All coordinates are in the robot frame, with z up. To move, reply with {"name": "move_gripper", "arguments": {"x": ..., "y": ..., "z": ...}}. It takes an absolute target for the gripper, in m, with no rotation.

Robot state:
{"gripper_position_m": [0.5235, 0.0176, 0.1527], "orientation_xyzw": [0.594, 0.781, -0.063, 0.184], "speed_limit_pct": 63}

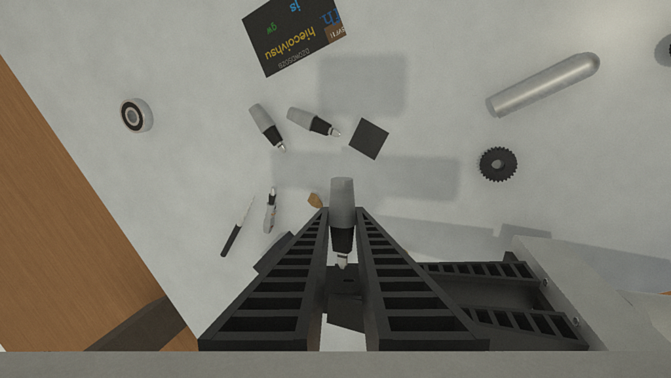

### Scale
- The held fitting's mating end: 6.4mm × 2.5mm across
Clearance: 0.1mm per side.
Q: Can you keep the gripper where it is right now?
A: {"name": "move_gripper", "arguments": {"x": 0.5235, "y": 0.0176, "z": 0.1527}}

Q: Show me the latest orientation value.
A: [0.594, 0.781, -0.063, 0.184]
